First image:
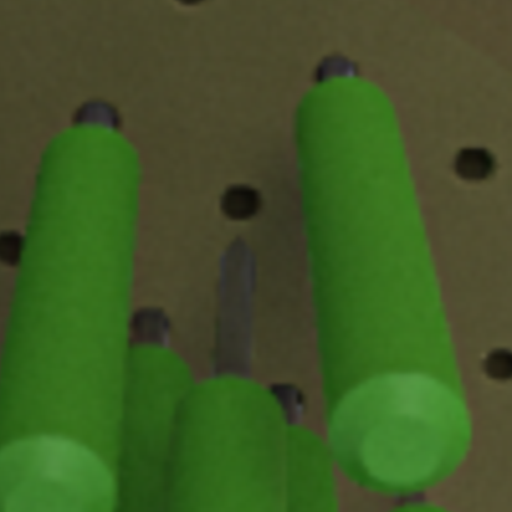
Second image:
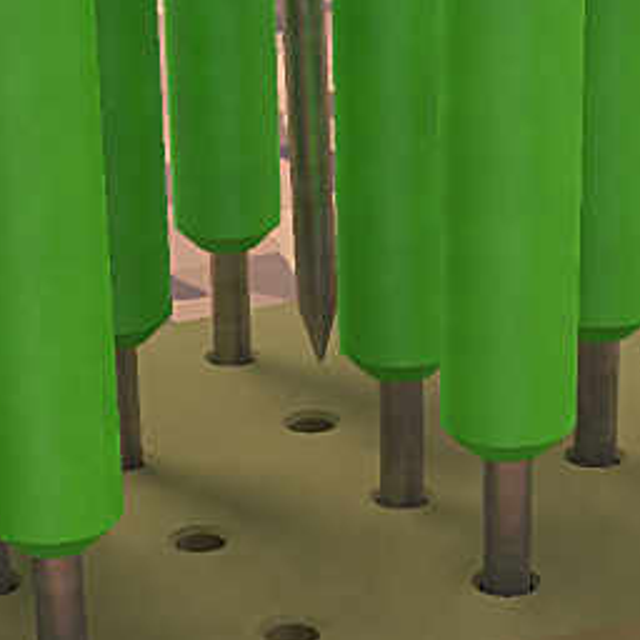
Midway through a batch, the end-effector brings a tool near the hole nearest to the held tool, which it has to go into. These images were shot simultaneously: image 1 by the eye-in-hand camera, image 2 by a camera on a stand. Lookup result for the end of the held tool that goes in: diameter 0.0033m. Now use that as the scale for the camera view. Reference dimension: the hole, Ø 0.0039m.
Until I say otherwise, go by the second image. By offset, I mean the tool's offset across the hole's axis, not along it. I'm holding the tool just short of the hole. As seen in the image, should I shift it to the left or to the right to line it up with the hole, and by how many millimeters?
To the left, 0.8 mm

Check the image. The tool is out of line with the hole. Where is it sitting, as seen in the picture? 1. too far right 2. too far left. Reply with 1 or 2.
1

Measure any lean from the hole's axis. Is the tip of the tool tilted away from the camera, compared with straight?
Yes
